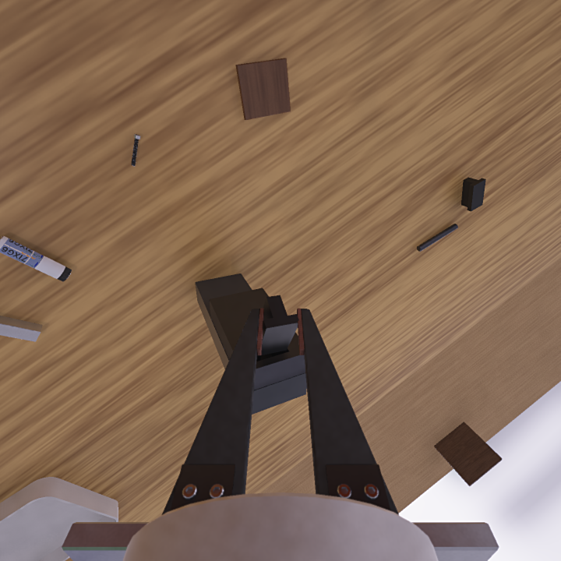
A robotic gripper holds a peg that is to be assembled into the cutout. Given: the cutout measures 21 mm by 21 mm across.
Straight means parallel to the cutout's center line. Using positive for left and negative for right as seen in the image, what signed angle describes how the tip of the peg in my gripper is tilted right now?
9°
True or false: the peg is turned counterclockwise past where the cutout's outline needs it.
False
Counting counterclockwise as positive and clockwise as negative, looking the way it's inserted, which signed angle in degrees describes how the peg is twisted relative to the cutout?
-5°
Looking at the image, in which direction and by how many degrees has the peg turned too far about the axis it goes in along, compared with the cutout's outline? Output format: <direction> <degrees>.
clockwise 5
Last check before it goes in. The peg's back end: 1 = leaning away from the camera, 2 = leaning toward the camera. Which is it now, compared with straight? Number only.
2
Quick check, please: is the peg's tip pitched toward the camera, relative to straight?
No
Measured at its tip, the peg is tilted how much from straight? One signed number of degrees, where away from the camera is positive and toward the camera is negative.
+20°
